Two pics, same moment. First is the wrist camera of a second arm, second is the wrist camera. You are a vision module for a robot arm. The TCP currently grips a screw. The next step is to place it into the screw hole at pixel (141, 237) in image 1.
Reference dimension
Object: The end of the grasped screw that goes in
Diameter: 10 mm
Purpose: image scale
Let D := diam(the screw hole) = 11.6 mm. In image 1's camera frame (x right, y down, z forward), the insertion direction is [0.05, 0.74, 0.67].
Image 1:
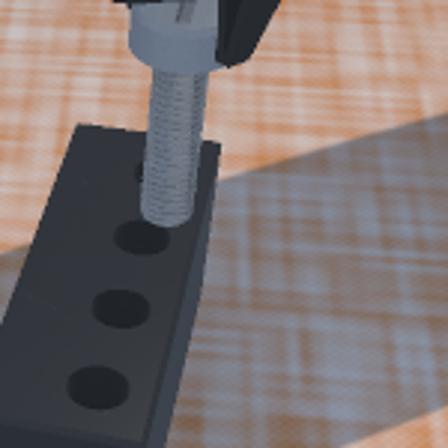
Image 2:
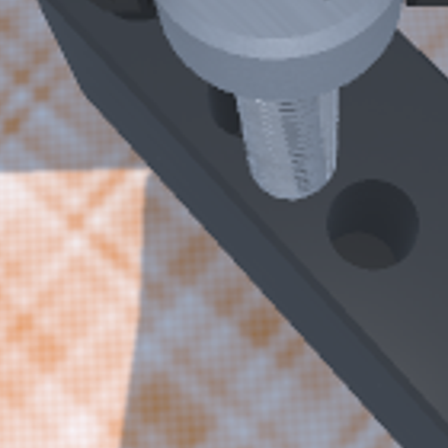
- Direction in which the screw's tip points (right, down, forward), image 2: [0.12, 0.28, 0.95]
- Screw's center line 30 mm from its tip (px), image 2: (283, 33)
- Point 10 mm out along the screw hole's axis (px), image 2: (380, 201)
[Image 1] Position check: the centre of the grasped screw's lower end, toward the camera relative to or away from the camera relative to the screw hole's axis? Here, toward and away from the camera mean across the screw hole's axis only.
Toward
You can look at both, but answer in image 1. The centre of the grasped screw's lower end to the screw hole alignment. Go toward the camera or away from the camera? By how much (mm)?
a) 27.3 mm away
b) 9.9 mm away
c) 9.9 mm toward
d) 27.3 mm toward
b
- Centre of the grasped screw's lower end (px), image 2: (291, 158)
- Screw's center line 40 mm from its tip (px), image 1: (185, 29)
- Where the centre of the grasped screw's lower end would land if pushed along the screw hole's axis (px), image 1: (159, 270)
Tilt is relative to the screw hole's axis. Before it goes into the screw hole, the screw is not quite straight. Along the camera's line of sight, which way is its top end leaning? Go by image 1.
Toward the camera
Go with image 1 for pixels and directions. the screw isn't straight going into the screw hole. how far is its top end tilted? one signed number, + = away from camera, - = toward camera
-2°
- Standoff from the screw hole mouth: 14.5 mm
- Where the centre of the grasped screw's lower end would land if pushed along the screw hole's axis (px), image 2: (291, 196)
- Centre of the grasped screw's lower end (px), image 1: (166, 211)
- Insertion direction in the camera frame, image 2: [0.09, 0.25, 0.96]
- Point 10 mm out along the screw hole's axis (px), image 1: (145, 197)
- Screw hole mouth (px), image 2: (373, 224)
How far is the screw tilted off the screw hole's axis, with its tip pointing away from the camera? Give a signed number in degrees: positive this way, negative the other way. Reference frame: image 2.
-1
